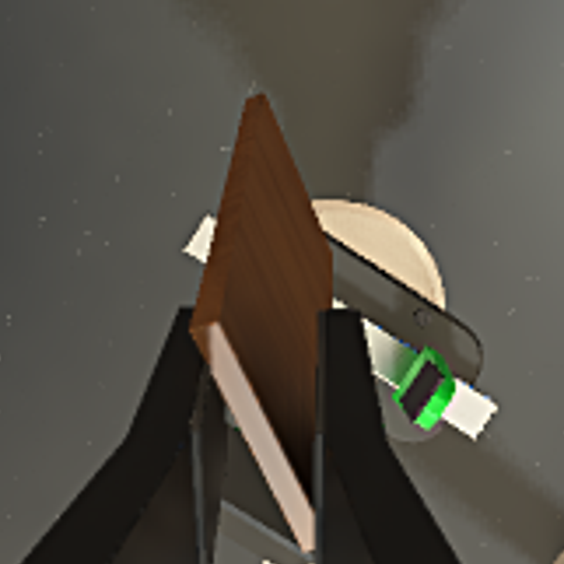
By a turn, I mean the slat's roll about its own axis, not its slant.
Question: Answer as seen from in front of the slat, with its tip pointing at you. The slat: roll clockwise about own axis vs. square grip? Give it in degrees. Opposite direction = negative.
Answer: 22
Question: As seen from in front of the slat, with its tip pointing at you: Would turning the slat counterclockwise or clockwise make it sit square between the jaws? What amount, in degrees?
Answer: Counterclockwise, 22°
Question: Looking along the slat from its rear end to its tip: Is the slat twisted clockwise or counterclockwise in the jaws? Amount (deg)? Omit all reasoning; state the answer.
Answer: Counterclockwise, 22°
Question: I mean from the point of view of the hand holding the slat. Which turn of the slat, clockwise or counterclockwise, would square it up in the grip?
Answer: Clockwise
